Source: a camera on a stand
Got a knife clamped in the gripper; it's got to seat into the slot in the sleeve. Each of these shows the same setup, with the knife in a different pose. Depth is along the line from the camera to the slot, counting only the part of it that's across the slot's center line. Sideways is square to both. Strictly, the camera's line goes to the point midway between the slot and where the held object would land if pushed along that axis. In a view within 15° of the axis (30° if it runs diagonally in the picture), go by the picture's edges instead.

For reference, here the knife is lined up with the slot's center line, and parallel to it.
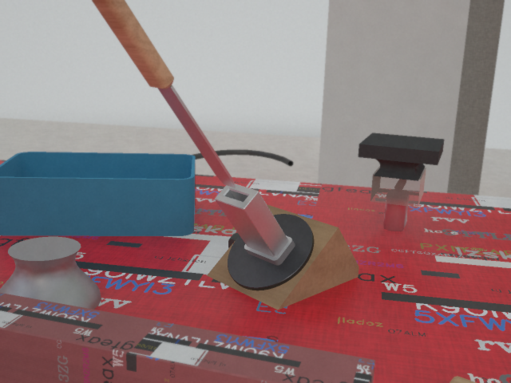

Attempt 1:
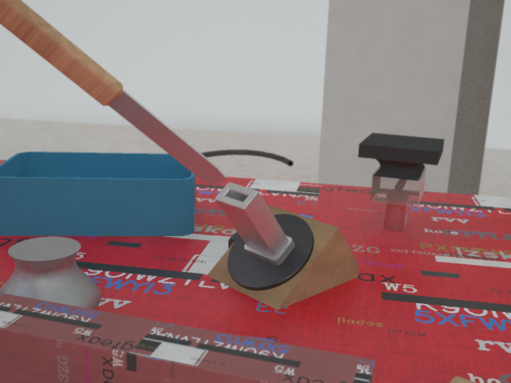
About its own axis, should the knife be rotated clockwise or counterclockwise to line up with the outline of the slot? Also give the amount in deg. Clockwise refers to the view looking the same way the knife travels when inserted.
clockwise, 37°
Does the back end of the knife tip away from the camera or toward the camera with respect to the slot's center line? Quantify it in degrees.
away, 13°
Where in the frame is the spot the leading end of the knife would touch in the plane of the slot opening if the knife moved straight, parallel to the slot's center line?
(231, 198)

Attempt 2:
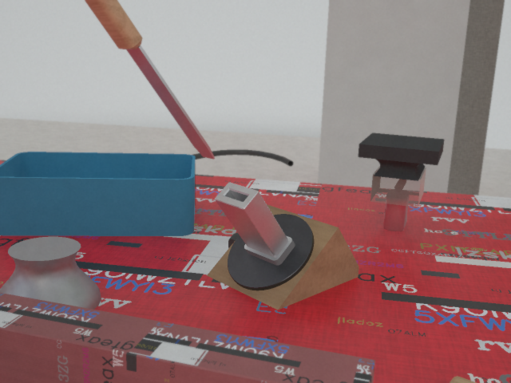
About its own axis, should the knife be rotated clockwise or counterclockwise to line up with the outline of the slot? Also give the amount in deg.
0°
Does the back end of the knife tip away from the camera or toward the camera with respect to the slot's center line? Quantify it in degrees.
away, 3°
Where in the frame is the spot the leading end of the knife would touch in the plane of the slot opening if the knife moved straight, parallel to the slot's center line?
(233, 194)

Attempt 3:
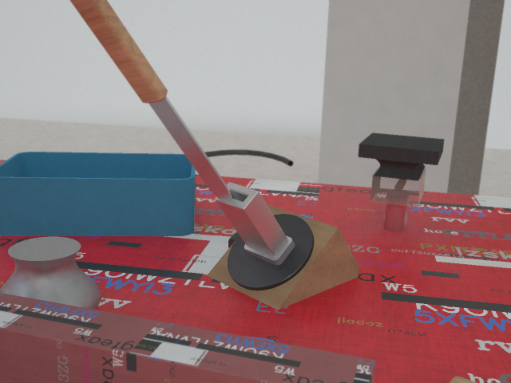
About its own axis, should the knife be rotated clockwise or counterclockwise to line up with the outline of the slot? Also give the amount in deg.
clockwise, 16°
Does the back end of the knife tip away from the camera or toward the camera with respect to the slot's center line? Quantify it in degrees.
away, 3°
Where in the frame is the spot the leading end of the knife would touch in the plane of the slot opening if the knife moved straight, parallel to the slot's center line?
(225, 198)

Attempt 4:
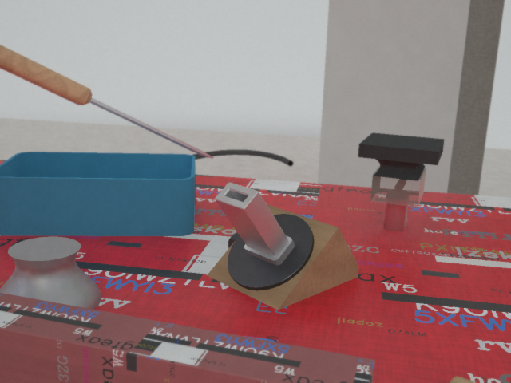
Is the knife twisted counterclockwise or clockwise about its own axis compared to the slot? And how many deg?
clockwise, 4°
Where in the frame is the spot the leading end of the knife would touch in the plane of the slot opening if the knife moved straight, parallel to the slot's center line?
(231, 191)

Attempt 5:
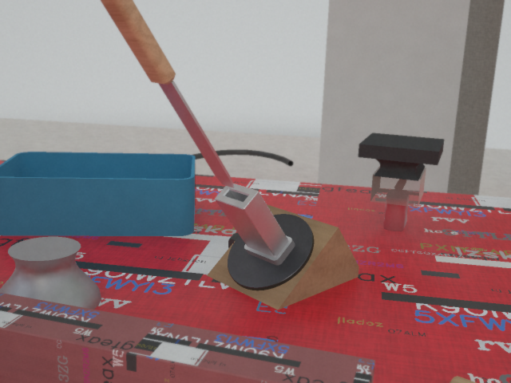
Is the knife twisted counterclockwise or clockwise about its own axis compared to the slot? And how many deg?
0°
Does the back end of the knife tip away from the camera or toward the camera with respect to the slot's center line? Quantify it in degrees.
away, 2°
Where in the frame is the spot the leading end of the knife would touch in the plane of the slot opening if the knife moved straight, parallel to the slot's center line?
(235, 196)

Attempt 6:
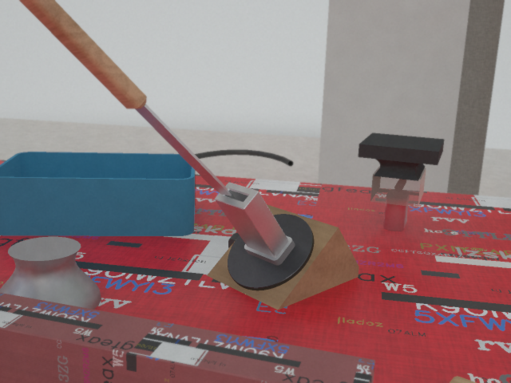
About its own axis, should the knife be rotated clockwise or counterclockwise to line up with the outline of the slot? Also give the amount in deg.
clockwise, 1°
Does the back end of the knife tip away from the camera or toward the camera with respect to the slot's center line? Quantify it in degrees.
away, 6°
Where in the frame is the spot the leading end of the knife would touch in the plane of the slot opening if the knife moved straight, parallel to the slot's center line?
(227, 196)

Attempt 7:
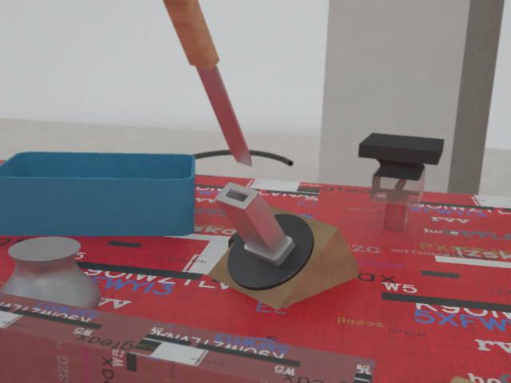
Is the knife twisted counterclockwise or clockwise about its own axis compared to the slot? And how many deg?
counterclockwise, 6°
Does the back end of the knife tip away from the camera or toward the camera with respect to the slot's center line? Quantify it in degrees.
toward, 12°
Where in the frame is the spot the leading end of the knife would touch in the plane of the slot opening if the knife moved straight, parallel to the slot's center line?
(254, 180)
